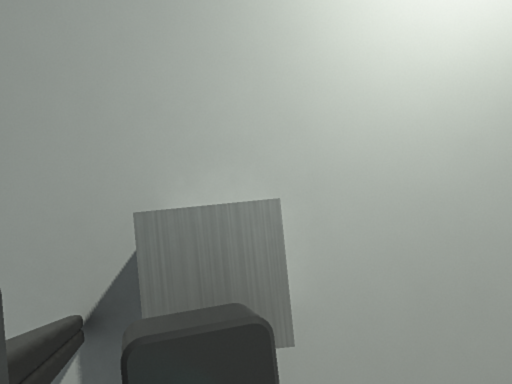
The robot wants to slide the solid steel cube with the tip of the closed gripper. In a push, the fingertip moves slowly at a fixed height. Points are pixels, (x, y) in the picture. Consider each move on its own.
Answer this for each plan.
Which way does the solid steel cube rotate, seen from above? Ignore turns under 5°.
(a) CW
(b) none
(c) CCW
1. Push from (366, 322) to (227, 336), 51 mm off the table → a
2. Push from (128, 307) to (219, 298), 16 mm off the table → c
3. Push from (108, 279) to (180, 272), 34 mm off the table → b
